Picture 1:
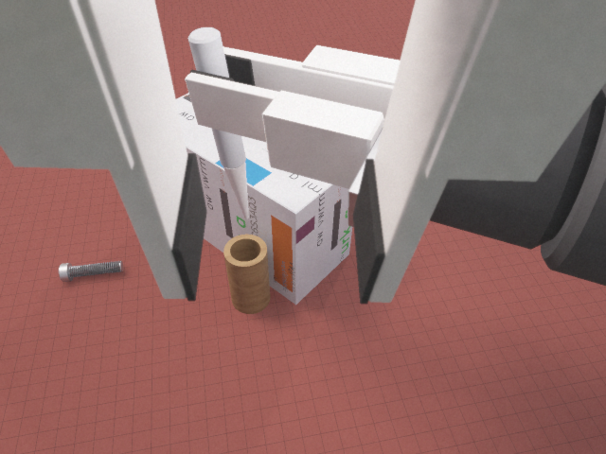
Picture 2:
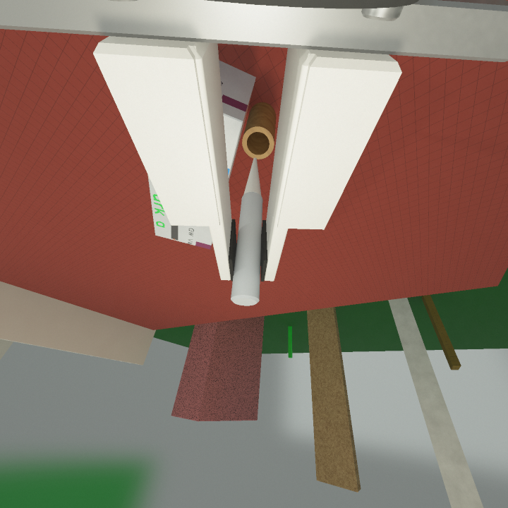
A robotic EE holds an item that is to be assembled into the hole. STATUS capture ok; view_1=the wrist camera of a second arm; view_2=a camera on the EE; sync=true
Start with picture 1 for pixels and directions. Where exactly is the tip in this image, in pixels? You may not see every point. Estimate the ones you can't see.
[246, 217]

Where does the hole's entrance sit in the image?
[245, 249]

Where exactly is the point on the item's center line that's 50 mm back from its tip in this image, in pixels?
[229, 143]

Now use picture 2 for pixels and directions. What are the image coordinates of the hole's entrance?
[258, 143]

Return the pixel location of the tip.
[255, 159]

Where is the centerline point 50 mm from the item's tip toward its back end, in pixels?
[251, 212]

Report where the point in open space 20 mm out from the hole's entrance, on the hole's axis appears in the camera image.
[255, 157]

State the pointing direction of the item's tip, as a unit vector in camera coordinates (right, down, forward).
[0.04, -0.85, 0.52]

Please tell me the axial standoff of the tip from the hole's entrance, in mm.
28 mm

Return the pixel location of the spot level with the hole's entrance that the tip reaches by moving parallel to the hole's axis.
[258, 139]

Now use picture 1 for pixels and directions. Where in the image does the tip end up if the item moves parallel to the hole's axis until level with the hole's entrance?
[250, 252]

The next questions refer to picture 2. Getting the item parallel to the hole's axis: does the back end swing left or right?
Left

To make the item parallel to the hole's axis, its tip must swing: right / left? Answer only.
Right

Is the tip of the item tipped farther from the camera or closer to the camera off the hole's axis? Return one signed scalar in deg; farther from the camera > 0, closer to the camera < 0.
-4

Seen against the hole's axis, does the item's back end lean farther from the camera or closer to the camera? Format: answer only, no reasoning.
Farther

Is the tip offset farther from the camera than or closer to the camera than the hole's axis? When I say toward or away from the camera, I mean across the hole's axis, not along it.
Closer
